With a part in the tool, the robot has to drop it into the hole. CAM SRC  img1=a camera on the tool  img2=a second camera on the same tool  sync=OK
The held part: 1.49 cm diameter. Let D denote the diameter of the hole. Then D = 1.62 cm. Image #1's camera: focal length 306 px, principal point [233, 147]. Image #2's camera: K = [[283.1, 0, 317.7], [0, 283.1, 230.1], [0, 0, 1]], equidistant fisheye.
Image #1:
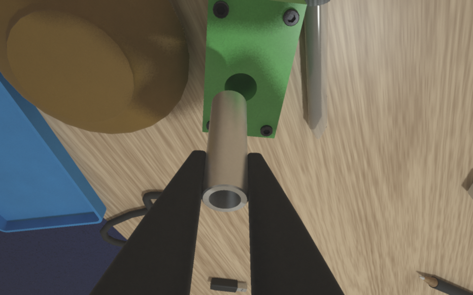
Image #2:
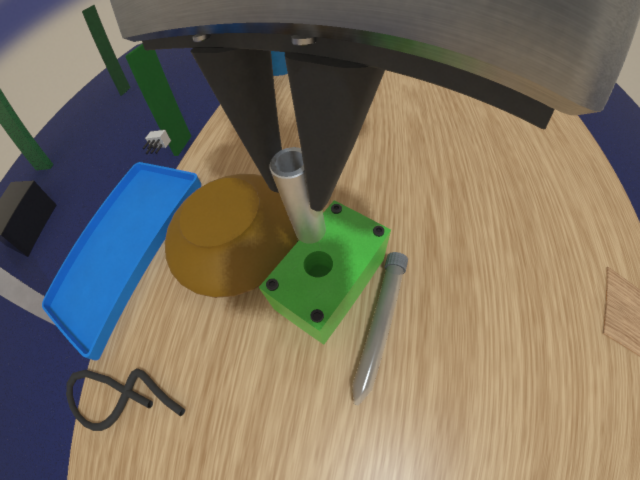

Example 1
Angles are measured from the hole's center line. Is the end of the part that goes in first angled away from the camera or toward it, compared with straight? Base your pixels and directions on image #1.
toward
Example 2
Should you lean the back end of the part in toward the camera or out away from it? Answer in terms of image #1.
toward
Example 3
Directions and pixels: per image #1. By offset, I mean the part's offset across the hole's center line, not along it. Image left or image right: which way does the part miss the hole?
Image left
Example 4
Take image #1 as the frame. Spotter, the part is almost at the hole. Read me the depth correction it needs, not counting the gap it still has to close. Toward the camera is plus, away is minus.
-4.9 mm
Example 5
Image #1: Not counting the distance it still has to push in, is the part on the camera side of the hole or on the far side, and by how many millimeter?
On the camera side, 4.9 mm.
